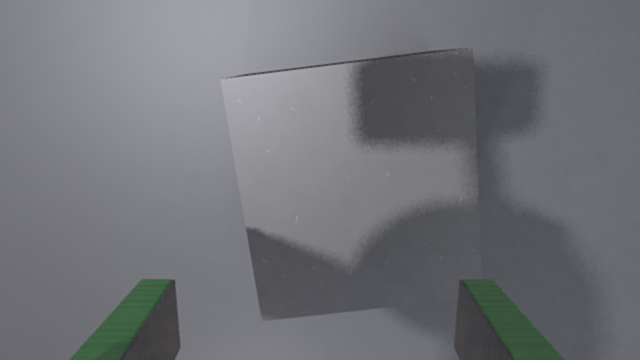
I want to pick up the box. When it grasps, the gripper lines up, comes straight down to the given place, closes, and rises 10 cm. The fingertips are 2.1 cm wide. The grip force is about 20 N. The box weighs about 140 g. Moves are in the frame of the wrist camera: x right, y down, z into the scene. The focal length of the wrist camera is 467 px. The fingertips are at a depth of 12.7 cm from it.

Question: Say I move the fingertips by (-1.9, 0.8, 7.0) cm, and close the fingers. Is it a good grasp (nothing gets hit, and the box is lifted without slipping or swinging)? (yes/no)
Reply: no

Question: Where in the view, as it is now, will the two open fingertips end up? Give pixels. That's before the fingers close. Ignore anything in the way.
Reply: (182, 284) and (362, 284)

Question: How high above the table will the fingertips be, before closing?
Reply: 5.3 cm

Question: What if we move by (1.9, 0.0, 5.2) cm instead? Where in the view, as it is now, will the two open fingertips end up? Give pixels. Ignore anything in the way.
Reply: (269, 275) and (467, 275)

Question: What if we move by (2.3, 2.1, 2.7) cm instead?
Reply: (273, 355) and (503, 354)

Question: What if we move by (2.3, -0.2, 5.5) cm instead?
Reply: (281, 267) and (474, 267)
